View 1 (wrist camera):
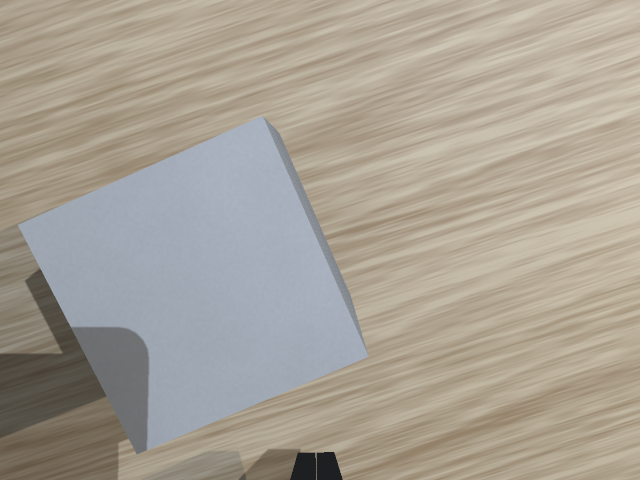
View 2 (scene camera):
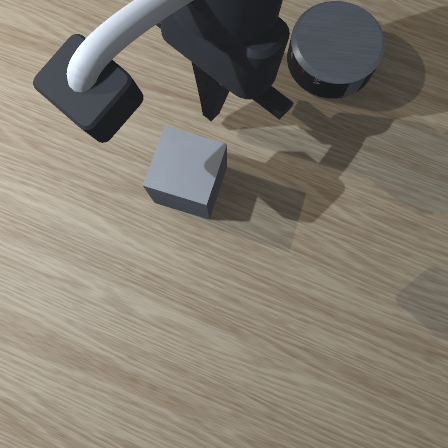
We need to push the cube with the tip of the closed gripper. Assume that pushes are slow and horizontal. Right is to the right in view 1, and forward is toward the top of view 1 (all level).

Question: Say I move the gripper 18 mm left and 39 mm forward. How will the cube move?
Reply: It slides along with almost no turn.

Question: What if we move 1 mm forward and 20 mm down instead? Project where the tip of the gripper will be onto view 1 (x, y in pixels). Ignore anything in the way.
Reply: (315, 429)
